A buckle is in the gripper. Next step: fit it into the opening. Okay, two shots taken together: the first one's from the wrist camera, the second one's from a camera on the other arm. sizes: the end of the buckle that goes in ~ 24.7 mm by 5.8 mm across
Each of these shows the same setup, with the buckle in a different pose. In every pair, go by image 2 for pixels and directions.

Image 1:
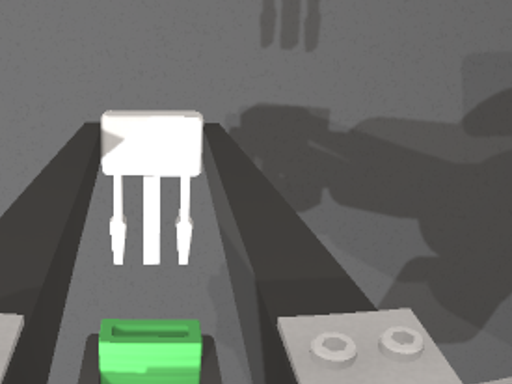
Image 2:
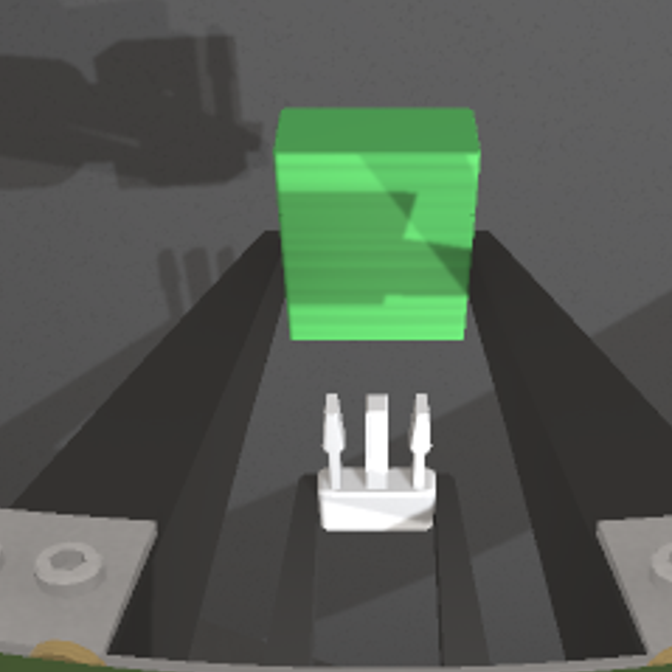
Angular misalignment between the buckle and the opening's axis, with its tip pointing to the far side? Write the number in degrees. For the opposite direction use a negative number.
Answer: 0

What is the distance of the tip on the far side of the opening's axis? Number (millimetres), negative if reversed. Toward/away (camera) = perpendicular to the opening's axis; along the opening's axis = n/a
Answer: 0.0

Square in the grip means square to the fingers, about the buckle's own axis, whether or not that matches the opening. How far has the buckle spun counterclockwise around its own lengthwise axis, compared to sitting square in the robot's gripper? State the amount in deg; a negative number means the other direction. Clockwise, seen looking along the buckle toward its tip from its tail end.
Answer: 0
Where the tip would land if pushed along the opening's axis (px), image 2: x=376, y=315
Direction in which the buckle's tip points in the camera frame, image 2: [0.00, -0.79, -0.61]

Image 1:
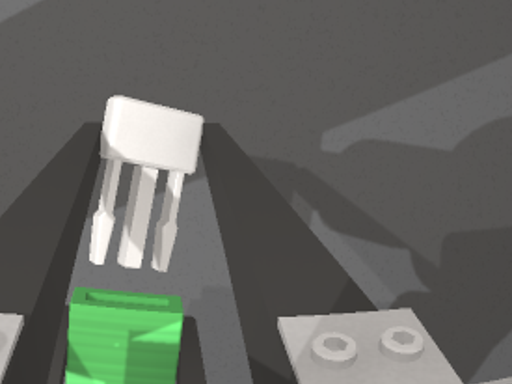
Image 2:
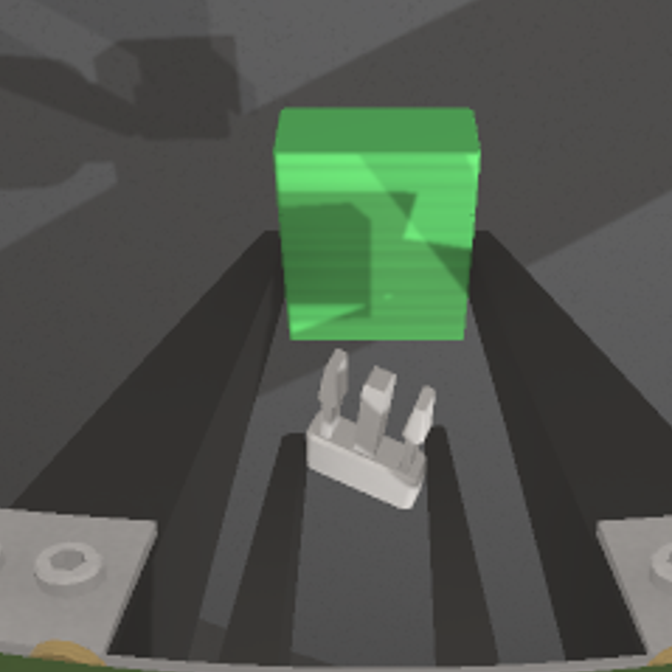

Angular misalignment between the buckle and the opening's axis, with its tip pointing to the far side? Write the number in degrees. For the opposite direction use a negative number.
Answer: -10

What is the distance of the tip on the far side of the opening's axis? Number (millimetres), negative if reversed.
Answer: -5.4

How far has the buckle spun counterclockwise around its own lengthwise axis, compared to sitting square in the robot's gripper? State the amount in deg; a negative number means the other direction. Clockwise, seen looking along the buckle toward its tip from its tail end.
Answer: +25
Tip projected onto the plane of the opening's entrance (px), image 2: x=380, y=335
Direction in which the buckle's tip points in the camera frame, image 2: [0.09, -0.67, -0.74]

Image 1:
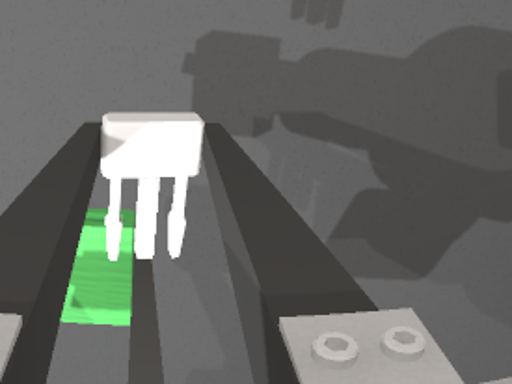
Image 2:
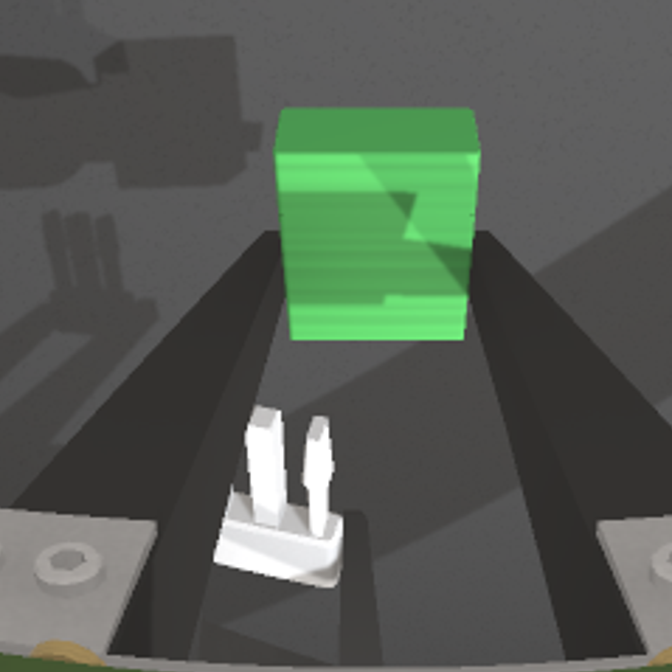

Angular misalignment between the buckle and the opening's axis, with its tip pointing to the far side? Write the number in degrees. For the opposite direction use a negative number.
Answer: +4

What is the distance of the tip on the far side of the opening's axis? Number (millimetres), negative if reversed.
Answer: -23.6

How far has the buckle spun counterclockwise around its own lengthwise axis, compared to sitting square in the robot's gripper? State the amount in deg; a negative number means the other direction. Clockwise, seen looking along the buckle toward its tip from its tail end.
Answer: +12
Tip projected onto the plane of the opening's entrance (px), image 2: x=262, y=415
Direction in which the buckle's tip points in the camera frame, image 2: [0.04, -0.83, -0.55]

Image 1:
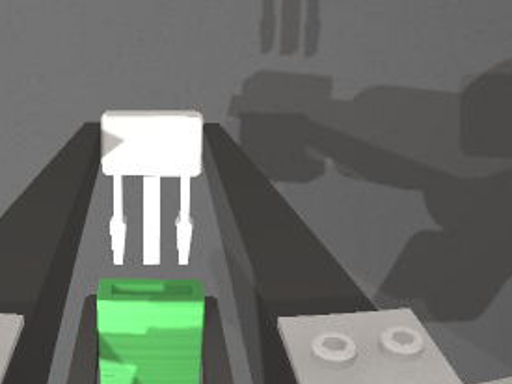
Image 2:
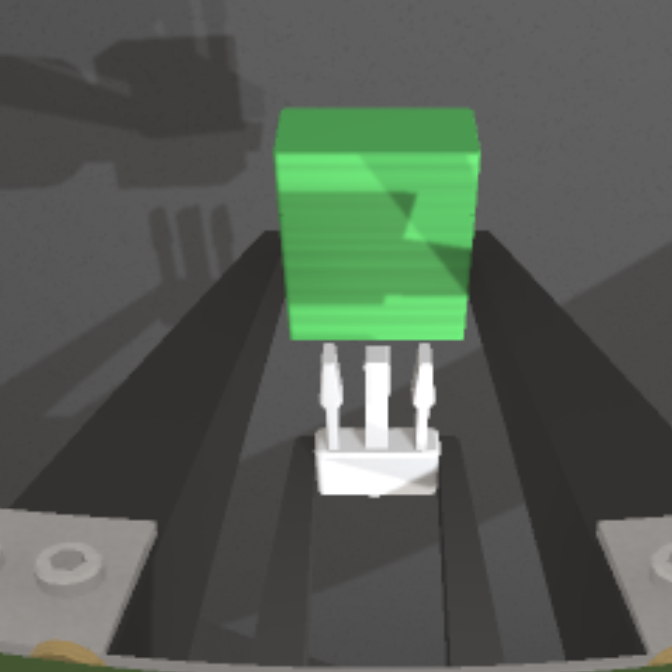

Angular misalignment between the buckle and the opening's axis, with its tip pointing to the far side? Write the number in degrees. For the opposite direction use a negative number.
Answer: 0

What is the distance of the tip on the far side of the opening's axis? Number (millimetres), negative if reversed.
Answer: -0.1

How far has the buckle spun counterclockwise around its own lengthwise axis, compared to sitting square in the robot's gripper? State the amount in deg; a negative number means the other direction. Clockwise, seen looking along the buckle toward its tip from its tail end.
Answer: 0
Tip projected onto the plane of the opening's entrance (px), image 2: x=376, y=316
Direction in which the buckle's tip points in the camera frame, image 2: [0.00, -0.79, -0.61]

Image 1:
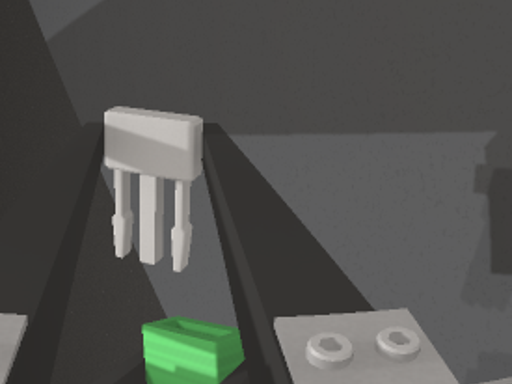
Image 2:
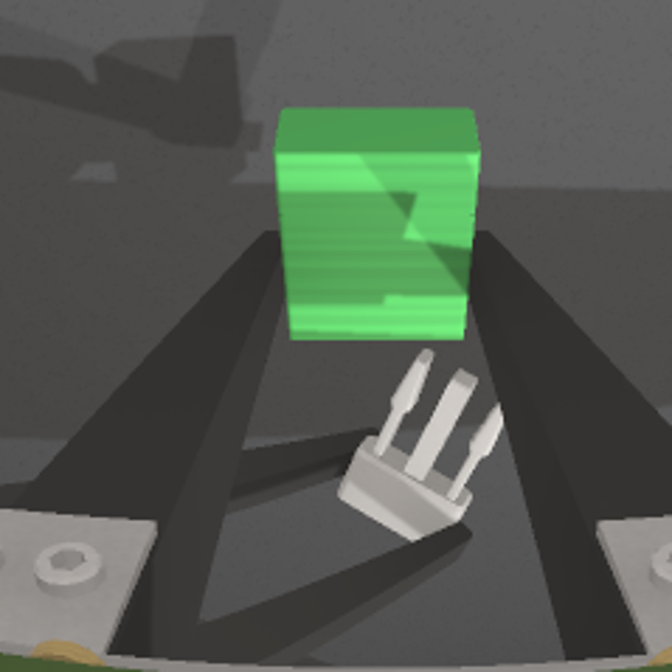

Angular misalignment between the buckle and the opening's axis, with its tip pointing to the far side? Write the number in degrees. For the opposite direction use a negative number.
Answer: +11

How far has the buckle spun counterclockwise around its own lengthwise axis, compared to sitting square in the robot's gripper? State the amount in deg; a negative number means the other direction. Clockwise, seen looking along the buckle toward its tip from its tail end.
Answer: -26
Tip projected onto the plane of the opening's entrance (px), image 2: x=472, y=315
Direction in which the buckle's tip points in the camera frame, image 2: [0.33, -0.83, -0.45]

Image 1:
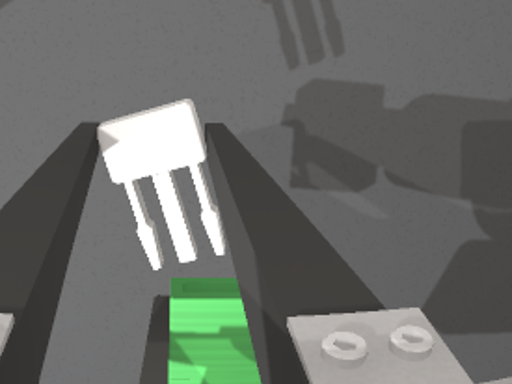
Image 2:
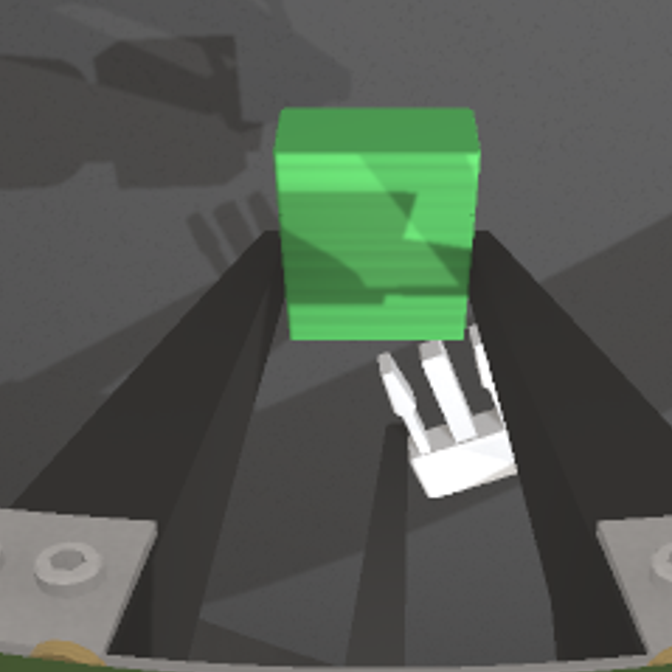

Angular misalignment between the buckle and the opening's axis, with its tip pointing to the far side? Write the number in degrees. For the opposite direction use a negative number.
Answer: -2

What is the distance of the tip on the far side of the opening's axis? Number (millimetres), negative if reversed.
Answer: +0.9

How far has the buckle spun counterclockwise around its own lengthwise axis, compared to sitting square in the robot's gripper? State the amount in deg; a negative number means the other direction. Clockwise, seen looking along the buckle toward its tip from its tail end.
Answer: -9
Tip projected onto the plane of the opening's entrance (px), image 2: x=432, y=314
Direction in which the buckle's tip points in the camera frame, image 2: [-0.31, -0.74, -0.59]
